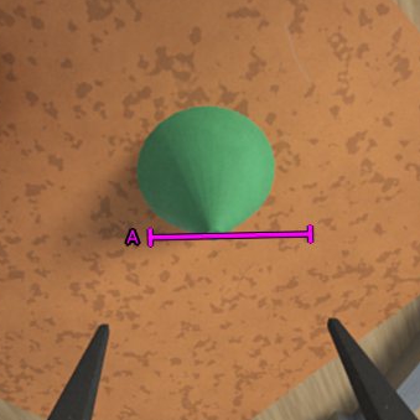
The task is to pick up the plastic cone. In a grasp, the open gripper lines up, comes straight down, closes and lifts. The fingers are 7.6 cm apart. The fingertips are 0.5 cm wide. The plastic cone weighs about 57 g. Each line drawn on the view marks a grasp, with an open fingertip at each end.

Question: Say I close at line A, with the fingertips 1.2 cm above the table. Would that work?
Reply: No
